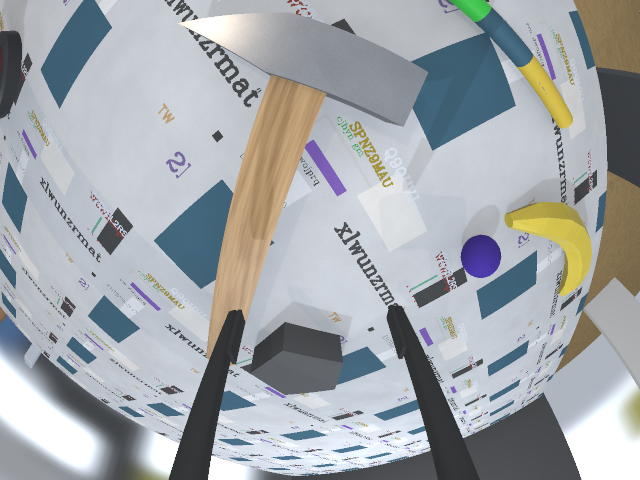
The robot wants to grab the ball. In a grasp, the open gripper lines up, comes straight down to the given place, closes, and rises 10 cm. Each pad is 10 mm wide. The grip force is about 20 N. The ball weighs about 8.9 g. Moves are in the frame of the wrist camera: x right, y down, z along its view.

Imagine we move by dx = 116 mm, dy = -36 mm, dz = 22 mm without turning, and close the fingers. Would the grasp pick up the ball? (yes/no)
no

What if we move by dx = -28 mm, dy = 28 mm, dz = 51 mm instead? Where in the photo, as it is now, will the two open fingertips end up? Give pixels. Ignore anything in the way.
(229, 328) and (327, 329)

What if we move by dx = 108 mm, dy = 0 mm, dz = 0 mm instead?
(454, 310) and (537, 294)

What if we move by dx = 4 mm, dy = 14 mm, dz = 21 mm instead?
(261, 328) and (383, 323)

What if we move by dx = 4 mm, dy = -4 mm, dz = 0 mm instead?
(250, 308) and (394, 303)

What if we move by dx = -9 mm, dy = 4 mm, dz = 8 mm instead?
(232, 317) and (366, 314)

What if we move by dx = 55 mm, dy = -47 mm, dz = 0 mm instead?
(356, 219) and (481, 218)

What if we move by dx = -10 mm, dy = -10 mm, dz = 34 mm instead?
(243, 283) and (358, 280)
